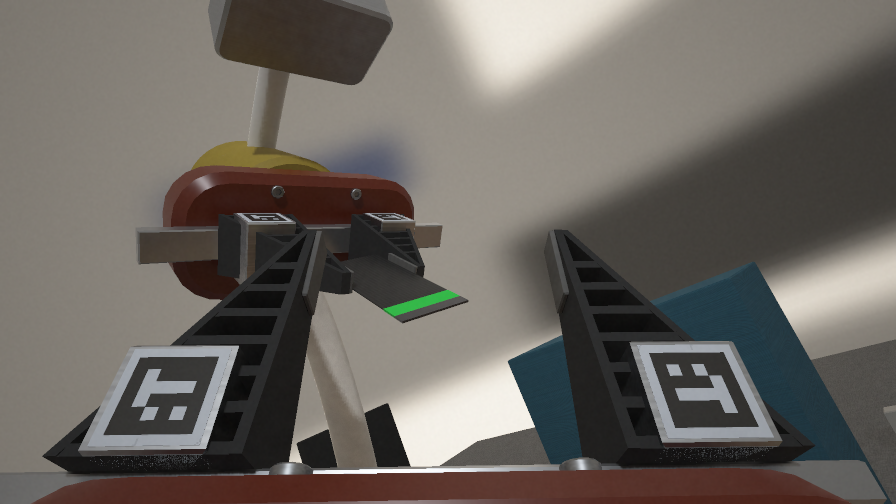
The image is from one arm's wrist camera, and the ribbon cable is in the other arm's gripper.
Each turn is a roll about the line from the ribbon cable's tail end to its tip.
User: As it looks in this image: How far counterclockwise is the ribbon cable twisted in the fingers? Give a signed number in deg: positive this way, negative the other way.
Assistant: 8.0
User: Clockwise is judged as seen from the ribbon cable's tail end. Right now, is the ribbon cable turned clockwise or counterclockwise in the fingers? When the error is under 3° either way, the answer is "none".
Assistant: clockwise
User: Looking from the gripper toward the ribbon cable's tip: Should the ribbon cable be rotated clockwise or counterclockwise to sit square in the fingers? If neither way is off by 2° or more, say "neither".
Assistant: counterclockwise
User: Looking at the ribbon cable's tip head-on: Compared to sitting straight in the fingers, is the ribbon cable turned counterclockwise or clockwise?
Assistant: counterclockwise
